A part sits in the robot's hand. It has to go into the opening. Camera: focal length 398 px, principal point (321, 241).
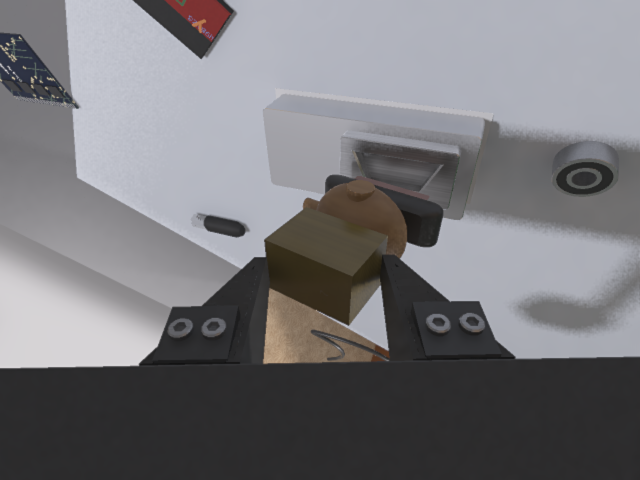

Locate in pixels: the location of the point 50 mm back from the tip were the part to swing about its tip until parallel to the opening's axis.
(357, 272)
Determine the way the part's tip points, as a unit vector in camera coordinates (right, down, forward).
[0.54, -0.50, 0.68]
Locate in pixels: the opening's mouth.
(394, 173)
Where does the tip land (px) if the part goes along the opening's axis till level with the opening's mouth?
(398, 183)
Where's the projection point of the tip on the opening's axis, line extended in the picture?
(387, 187)
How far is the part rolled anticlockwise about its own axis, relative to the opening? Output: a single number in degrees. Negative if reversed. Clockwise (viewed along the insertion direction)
0
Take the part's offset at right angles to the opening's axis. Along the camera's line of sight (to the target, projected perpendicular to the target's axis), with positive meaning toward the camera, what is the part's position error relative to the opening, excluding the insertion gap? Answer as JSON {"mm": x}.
{"mm": -4}
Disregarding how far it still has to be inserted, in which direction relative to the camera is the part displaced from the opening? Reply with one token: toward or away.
away
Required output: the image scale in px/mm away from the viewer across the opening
1.9
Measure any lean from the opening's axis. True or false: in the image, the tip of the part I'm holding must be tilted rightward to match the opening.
False
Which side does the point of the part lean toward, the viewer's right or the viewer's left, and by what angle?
The viewer's right, 12°
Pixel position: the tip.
(391, 196)
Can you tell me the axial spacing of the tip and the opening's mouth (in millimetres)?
12 mm
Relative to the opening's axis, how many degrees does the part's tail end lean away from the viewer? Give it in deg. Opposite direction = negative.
-1
